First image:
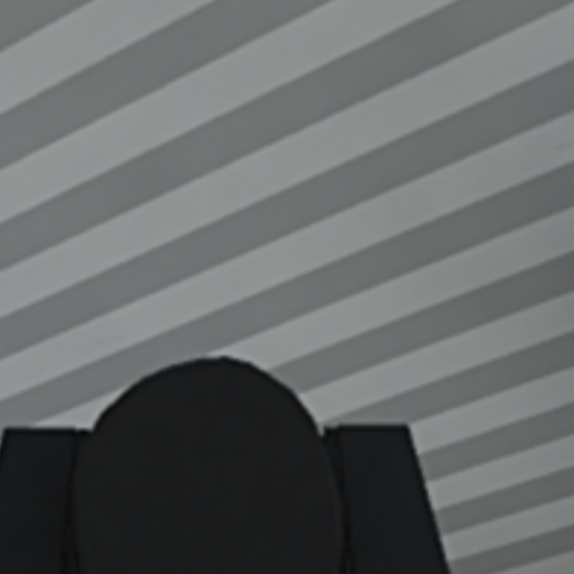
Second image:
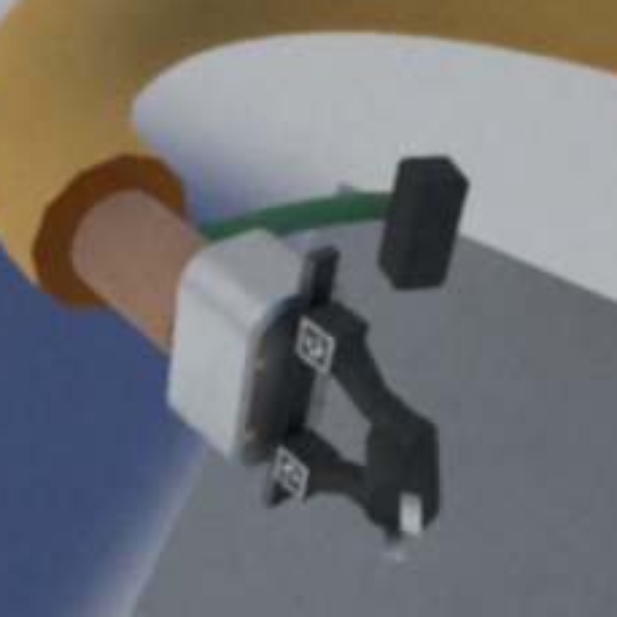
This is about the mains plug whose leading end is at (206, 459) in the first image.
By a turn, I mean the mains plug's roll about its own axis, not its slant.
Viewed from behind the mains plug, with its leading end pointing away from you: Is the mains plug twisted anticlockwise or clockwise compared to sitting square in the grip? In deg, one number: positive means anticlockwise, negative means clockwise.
13

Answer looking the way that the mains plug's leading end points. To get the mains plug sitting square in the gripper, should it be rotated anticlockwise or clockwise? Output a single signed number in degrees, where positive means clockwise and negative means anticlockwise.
13

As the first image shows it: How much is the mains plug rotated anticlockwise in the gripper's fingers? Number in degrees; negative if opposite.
13
